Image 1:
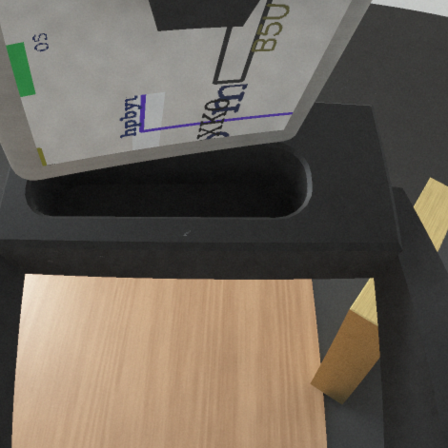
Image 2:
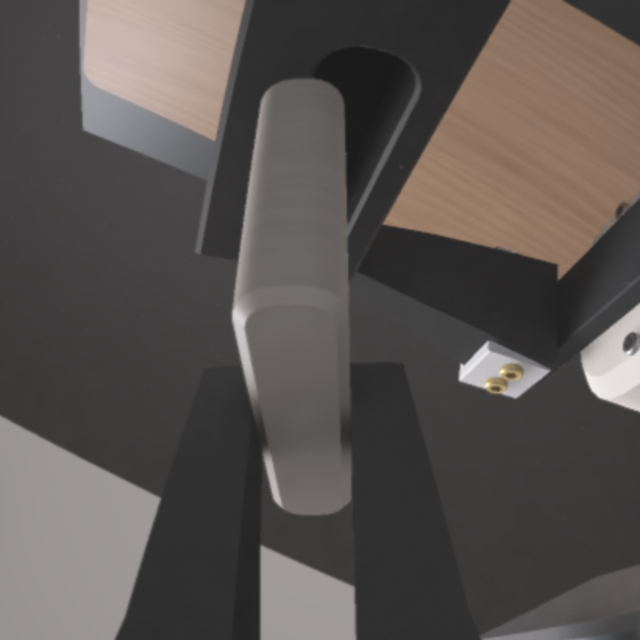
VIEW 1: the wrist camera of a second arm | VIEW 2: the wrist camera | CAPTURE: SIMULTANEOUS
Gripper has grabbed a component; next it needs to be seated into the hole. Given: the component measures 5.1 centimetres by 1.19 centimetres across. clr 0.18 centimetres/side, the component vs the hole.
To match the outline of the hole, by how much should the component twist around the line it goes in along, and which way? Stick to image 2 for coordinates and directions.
Clockwise, 17°.
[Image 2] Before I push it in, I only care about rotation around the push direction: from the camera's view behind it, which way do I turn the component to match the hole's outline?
Clockwise
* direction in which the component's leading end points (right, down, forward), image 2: [-0.03, -0.85, 0.53]
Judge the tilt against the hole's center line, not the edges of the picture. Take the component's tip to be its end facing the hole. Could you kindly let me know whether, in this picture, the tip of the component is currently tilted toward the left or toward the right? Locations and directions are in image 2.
The tip is tilted toward the left.
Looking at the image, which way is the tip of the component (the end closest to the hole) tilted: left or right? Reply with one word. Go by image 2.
left
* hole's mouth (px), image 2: x=329, y=170
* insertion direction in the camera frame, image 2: [0.03, -0.93, 0.37]
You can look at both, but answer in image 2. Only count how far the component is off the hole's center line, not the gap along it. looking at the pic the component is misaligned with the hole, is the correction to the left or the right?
to the right
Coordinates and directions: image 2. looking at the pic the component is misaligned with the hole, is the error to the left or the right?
to the left
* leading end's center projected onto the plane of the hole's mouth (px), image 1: x=166, y=164
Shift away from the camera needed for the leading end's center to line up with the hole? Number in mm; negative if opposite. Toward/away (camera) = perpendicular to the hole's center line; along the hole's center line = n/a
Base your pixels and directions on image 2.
1.0
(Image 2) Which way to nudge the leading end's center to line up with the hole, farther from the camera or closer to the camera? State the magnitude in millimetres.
farther, 1.0 mm
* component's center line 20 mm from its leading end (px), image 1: x=169, y=46
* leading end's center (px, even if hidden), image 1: x=159, y=132
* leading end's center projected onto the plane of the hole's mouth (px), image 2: x=313, y=164
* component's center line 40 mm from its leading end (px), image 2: x=303, y=414
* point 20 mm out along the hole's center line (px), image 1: x=146, y=109
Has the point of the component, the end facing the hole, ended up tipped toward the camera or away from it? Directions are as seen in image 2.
Away from it
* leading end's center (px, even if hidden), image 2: x=309, y=209
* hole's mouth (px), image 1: x=162, y=177
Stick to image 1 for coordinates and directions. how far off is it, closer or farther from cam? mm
farther, 2.7 mm
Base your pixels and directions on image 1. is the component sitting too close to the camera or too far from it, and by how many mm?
too far from the camera, 2.7 mm
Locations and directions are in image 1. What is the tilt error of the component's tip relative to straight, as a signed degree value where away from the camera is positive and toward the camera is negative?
+3°
